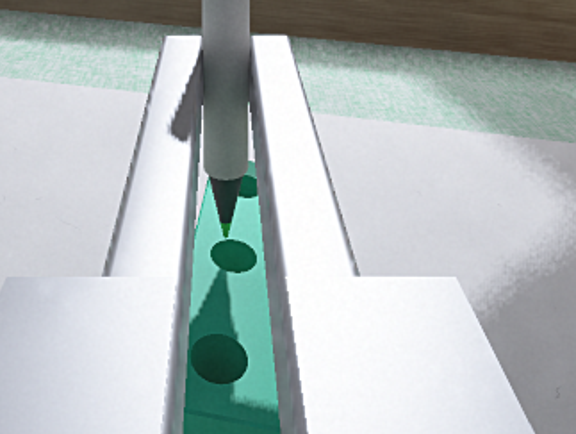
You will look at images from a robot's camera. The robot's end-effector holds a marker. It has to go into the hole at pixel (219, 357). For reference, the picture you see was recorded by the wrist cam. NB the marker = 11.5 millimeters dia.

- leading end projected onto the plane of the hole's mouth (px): (223, 251)
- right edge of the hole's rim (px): (248, 363)
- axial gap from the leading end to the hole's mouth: 4.5 mm
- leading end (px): (225, 236)
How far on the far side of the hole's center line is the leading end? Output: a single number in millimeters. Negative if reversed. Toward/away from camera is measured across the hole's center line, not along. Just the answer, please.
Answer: 32.5
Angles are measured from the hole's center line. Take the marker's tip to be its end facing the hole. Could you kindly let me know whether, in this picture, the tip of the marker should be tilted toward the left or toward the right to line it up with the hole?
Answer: The tip should be tilted toward the left.
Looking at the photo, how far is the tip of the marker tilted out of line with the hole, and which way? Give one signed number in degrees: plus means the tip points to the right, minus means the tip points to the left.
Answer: 6°
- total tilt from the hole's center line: 6°
